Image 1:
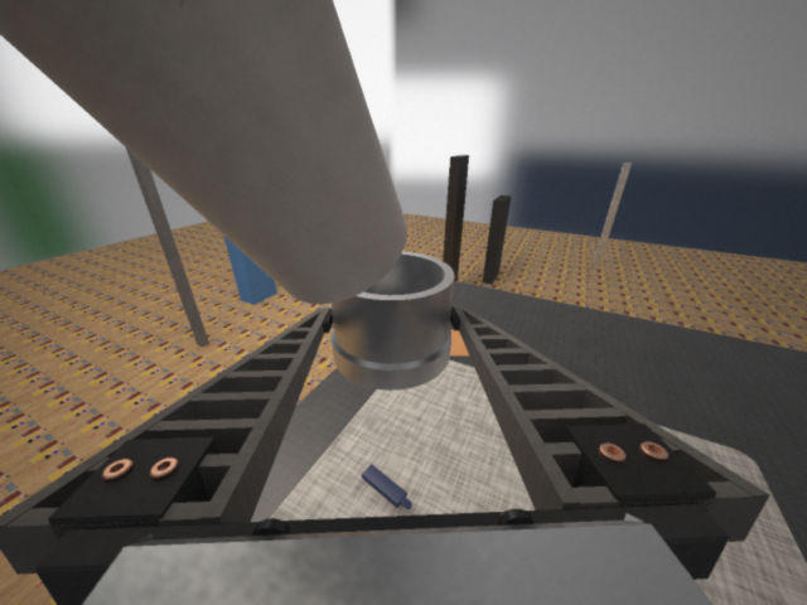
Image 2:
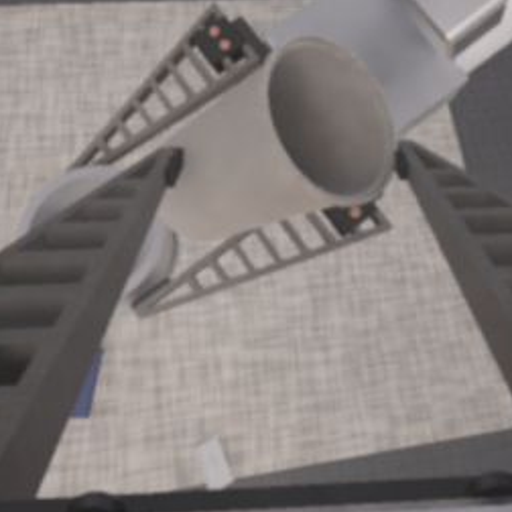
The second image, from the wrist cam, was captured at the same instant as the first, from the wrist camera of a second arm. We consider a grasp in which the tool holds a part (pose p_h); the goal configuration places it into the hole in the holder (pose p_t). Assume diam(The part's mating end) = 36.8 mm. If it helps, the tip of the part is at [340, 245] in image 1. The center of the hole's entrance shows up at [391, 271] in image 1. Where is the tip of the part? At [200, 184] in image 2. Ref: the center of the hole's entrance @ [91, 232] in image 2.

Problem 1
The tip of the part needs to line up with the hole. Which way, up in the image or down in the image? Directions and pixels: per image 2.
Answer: Down

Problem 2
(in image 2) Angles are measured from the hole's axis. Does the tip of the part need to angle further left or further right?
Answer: Further right

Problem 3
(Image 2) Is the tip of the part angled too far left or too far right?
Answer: Too far left

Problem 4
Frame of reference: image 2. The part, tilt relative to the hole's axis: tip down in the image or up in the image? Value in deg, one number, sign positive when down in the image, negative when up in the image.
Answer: 2

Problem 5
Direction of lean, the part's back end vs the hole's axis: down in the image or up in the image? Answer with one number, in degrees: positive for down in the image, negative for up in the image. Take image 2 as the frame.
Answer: -2
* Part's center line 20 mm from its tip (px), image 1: [300, 183]
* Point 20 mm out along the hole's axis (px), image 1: [391, 222]
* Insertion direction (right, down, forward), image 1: [-0.02, 0.88, 0.47]
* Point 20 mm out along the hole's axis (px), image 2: [75, 219]
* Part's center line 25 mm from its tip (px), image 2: [243, 163]
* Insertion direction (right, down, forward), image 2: [-0.12, 0.40, 0.91]
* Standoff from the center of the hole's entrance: 0.0231 m
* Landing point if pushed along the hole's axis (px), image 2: [204, 203]
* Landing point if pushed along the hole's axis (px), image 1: [346, 319]
